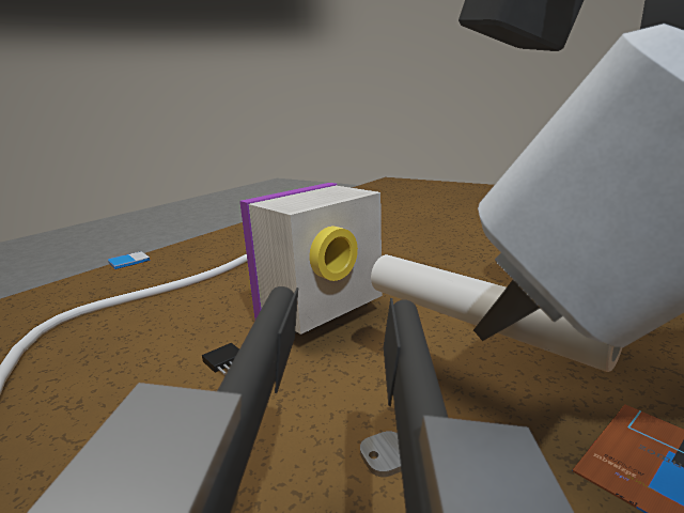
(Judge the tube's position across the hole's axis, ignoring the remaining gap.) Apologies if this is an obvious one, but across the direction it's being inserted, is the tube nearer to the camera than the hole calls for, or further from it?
further
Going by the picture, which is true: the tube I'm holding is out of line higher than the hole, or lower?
lower
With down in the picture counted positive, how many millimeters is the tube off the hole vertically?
1.7 mm
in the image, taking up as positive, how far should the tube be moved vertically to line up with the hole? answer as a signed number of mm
+1.7 mm
